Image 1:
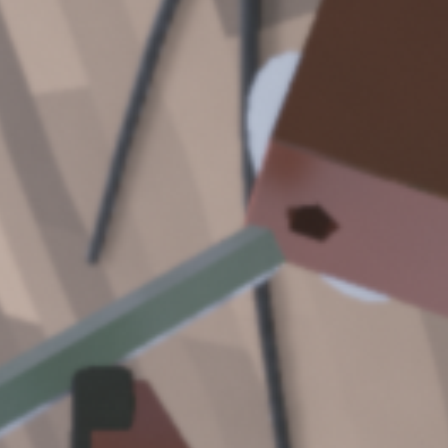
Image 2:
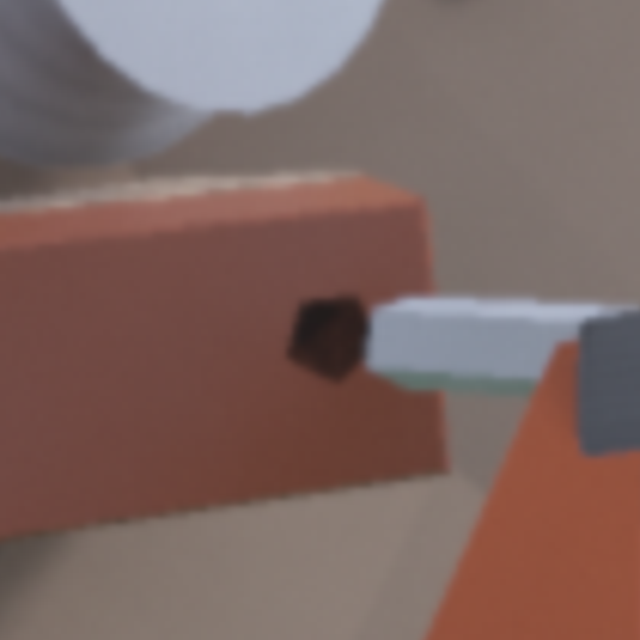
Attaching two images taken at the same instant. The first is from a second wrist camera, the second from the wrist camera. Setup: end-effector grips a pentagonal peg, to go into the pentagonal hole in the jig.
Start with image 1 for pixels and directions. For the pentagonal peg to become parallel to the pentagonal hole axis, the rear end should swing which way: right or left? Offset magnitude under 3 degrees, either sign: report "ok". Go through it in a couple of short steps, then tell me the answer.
Tip at (266, 248)
30 mm back along its center line: (89, 351)
If it were straight, that would be at (200, 431)
The difference has a component of 132.6 px left
At about 7.91 px/mm, that's 132.6 / 7.91 = 16.8 mm
Its rear end leans asin(16.8 / 30) = 34° that way, so its tip points right
=> Right
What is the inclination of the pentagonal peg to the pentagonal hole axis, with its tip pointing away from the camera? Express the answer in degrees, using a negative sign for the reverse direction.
2
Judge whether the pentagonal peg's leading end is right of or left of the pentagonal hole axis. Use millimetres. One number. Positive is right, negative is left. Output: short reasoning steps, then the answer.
Tip at (266, 248), pentagonal hole at (311, 222)
Gap along the axis ≈ 6.8 mm
Pushed straight in, it lands at (279, 210)
Its miss has a component of 33.9 px left
Scale that way ≈ 7.24 px/mm
Offset = 33.9 / 7.24 = 4.7 mm
=> -4.7
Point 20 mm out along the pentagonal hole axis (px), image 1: (272, 337)
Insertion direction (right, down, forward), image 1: [0.34, -0.80, 0.49]
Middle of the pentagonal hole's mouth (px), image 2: (332, 337)
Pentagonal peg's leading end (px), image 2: (400, 341)
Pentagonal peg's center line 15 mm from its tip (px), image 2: (529, 349)
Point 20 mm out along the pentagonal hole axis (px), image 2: (364, 365)
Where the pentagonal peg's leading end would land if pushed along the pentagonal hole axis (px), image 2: (388, 332)
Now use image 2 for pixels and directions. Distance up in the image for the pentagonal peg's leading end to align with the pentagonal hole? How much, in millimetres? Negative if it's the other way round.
-0.2
